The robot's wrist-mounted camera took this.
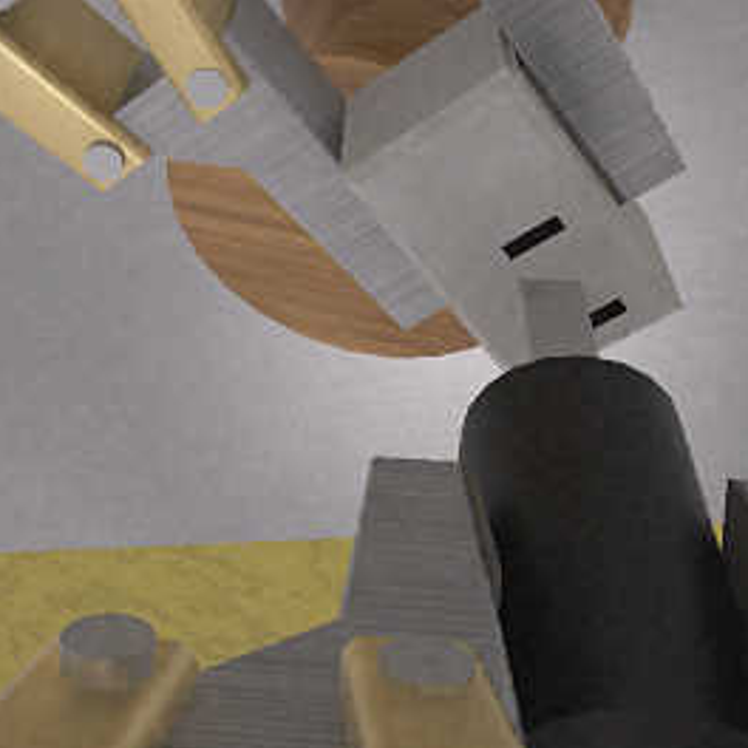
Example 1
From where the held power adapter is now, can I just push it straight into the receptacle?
Not yet. Roll the held power adapter 38.5° anticlockwise, as seen from its back end. Shift the held power adapter 3.5 mm to the right and 3.9 mm toward the viewer. Then slide it straight in.

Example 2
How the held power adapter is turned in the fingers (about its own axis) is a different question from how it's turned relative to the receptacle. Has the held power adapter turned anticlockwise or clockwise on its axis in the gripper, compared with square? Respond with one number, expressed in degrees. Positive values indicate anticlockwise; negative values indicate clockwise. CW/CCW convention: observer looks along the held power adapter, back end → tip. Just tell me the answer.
0.0

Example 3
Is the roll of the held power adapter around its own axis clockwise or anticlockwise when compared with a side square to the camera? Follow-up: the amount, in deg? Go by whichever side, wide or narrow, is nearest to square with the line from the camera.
14.2° clockwise
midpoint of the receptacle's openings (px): (565, 279)
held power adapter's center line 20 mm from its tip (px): (564, 460)
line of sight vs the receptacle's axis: 33.1°
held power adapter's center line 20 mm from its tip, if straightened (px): (566, 455)
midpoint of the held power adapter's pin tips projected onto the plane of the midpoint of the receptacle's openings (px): (539, 314)
